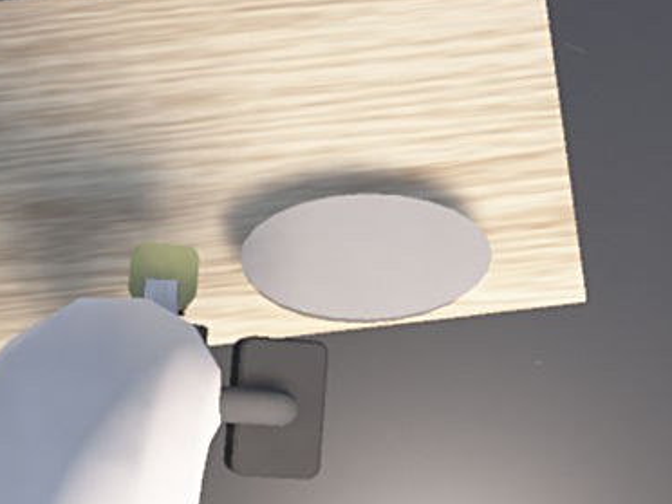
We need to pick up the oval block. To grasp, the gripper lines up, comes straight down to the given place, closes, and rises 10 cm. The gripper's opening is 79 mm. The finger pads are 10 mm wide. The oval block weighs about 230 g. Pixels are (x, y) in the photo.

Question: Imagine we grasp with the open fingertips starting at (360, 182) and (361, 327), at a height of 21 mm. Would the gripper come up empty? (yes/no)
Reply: no
